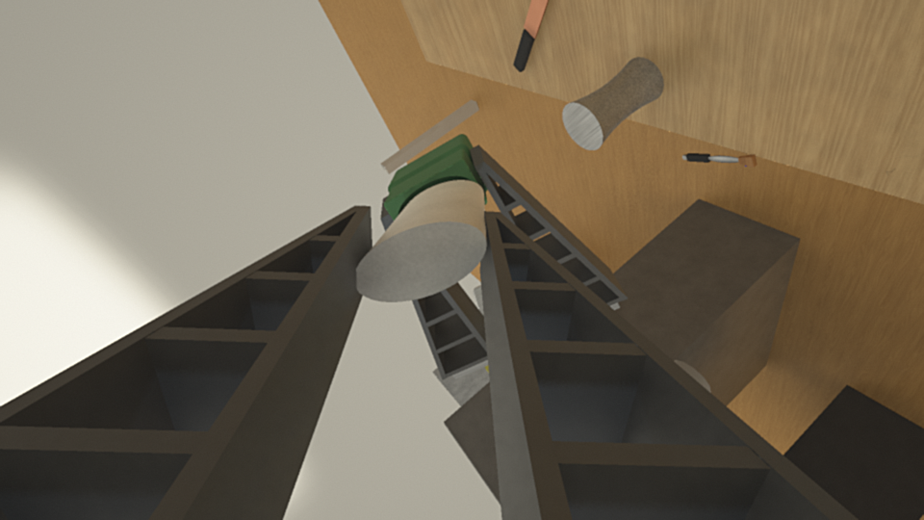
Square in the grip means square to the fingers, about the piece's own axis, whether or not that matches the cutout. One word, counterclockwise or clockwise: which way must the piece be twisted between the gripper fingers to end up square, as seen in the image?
clockwise
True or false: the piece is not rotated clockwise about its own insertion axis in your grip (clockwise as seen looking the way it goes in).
True
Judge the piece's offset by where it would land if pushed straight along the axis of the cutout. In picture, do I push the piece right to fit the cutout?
No
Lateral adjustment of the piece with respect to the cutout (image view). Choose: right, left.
Left
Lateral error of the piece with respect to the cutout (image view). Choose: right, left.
Right
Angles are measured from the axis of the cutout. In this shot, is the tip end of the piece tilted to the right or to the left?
It's tilted to the right.
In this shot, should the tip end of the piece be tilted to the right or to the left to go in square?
It should be tilted to the left.
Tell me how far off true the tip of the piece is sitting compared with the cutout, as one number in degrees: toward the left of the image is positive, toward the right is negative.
-3°
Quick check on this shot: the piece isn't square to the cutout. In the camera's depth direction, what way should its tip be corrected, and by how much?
Toward the camera, 8°
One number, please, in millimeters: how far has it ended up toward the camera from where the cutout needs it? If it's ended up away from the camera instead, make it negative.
+1.8 mm
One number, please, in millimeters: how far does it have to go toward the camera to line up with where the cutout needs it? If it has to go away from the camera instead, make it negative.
-1.8 mm
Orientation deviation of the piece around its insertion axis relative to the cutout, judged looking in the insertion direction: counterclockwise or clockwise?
clockwise
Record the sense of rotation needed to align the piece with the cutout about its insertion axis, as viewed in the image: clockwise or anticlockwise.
anticlockwise
